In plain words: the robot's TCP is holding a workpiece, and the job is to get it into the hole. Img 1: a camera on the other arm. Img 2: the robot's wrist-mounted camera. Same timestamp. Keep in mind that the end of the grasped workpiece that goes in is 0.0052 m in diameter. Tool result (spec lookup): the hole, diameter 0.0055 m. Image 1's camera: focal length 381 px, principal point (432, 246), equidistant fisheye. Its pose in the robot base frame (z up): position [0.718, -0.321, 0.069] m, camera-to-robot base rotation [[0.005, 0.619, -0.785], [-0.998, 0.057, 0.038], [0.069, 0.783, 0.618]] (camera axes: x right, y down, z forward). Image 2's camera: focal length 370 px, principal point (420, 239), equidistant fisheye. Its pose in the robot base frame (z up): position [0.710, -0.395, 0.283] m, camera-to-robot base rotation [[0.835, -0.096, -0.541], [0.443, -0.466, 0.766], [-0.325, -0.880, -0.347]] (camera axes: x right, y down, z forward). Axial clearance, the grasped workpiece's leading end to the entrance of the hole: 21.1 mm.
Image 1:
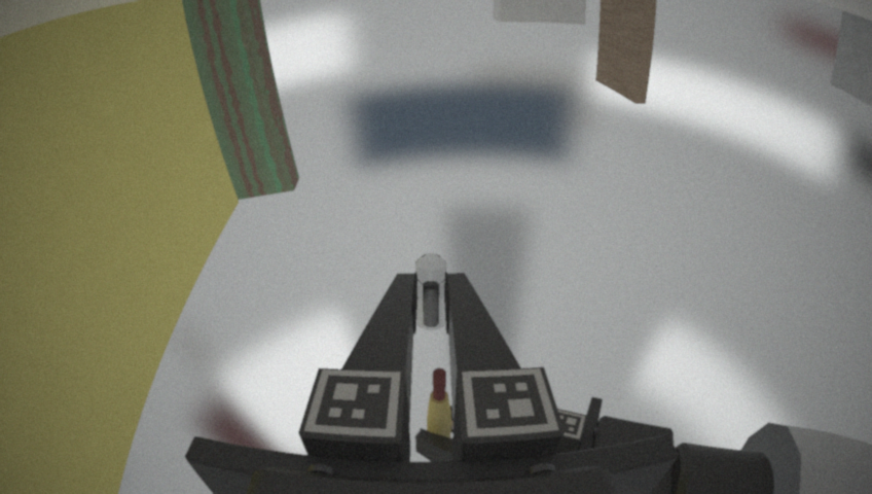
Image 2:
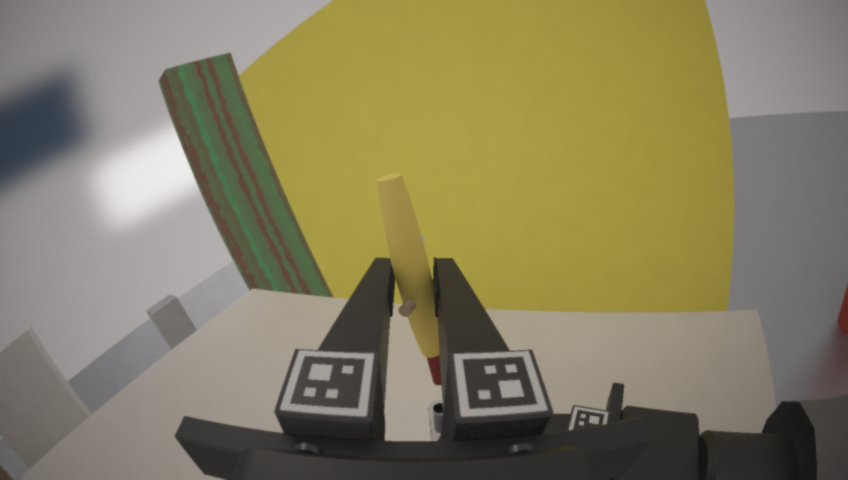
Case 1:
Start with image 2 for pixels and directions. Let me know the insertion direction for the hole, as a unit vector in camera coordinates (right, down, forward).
[0.08, 0.91, 0.42]
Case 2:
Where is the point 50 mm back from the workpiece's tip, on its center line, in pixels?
(409, 262)
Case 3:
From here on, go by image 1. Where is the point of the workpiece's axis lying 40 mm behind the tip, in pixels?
(438, 427)
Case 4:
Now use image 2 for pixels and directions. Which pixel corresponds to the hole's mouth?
(439, 407)
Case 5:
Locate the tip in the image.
(439, 381)
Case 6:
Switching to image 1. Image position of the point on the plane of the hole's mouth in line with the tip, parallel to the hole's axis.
(440, 327)
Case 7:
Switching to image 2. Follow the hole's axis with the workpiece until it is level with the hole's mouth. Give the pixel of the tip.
(442, 415)
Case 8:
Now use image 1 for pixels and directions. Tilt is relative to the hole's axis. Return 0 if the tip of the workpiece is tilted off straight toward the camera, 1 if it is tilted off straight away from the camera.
0
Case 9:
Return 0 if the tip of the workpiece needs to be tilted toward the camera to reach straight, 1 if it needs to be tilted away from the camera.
1
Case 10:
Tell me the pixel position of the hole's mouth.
(431, 322)
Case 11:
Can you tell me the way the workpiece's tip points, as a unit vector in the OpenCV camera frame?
[-0.01, -0.85, -0.53]
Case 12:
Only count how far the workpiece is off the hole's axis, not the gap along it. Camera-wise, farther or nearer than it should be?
Nearer
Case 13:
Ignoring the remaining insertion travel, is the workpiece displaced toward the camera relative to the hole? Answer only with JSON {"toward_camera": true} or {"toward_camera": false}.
{"toward_camera": true}
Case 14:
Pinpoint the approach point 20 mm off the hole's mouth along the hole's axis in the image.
(431, 365)
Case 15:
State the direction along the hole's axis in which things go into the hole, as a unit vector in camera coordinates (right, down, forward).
[0.00, -0.91, -0.40]
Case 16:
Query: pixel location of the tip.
(439, 372)
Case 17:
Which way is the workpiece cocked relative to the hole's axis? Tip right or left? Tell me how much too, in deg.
0°
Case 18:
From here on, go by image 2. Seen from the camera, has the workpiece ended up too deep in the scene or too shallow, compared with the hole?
Too shallow
